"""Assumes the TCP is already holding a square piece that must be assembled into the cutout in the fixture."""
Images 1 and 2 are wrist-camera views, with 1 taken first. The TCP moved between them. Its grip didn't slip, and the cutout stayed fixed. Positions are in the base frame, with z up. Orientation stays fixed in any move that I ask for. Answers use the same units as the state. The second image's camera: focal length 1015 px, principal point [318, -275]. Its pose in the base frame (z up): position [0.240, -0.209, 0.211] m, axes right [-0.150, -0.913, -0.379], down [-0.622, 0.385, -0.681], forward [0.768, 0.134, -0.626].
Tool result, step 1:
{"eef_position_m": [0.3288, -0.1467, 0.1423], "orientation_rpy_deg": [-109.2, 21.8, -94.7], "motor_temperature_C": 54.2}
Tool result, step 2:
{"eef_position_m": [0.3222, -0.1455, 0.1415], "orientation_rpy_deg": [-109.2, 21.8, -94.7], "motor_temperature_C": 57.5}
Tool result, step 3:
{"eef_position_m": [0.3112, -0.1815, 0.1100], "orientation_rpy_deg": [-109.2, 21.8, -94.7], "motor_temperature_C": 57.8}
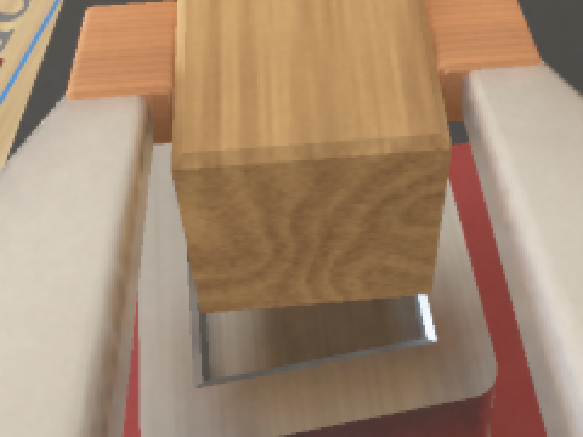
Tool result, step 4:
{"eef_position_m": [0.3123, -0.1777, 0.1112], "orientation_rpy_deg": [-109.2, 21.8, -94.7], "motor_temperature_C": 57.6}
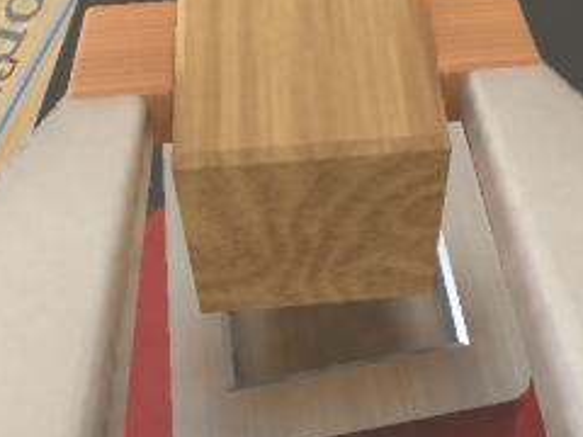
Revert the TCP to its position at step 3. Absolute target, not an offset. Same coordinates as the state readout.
[0.3112, -0.1815, 0.1100]

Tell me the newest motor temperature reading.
57.6 C

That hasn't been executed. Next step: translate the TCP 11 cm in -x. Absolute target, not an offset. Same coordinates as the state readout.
[0.2023, -0.1777, 0.1112]
